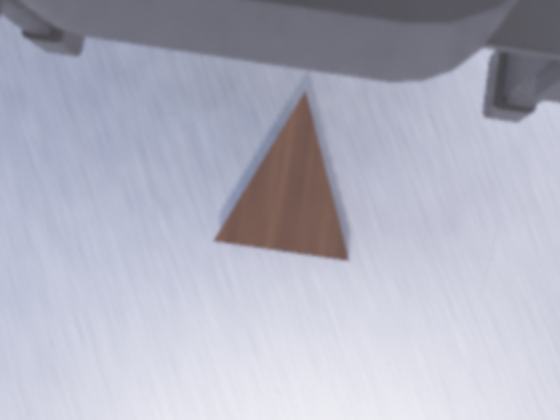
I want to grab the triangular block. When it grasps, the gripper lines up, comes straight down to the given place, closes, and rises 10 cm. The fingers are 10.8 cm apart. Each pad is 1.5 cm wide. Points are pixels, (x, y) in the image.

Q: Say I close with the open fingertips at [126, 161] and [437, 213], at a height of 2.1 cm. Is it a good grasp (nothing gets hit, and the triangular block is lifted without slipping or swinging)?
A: Yes.
